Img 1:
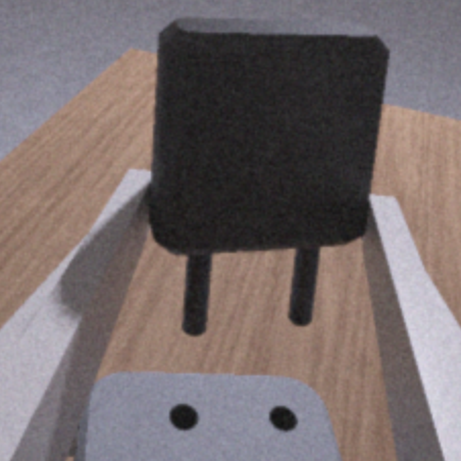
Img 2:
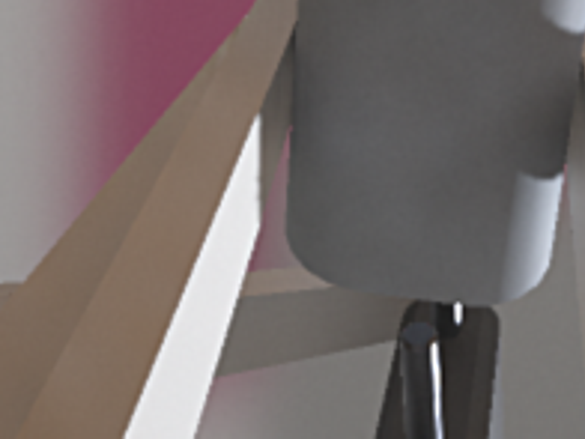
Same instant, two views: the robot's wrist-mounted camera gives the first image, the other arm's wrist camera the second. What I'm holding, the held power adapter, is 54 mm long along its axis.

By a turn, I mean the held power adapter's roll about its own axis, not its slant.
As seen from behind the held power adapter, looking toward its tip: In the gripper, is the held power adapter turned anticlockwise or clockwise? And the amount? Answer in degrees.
anticlockwise, 17.7°
